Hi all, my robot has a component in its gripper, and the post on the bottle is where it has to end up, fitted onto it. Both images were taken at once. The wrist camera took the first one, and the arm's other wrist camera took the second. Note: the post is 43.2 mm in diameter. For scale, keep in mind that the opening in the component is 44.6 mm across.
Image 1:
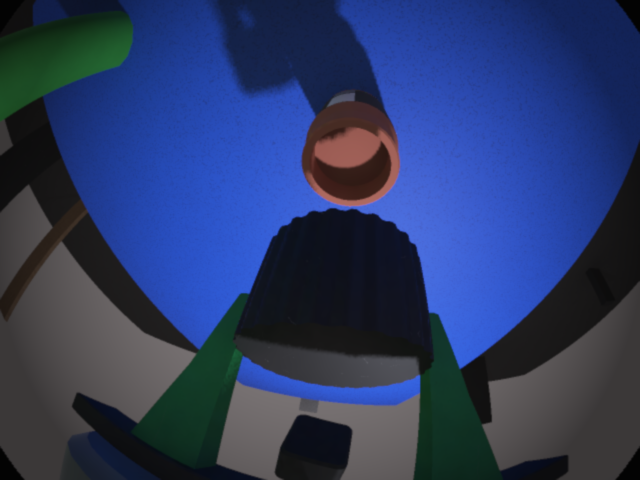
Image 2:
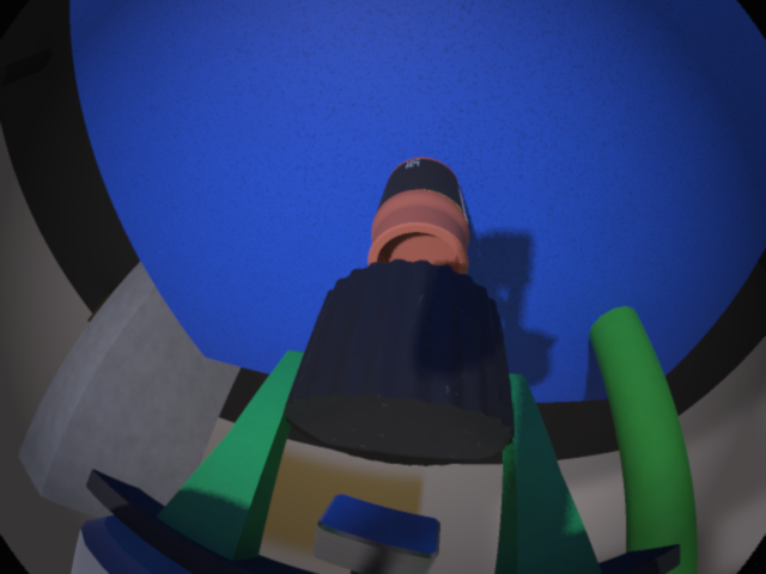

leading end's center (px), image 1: (342, 271)
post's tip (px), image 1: (350, 166)
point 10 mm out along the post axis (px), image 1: (349, 177)
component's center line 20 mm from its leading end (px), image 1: (336, 328)
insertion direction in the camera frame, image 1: [0.14, -0.68, 0.72]
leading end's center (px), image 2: (409, 330)
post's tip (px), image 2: (417, 267)
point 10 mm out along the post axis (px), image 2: (416, 283)
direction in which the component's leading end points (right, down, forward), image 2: [0.14, -0.68, 0.72]
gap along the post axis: 45.6 mm
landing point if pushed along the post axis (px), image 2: (418, 238)
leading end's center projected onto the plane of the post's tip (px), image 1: (349, 194)
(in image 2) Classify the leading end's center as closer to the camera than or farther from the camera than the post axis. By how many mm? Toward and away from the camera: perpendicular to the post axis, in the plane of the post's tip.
14.6 mm closer
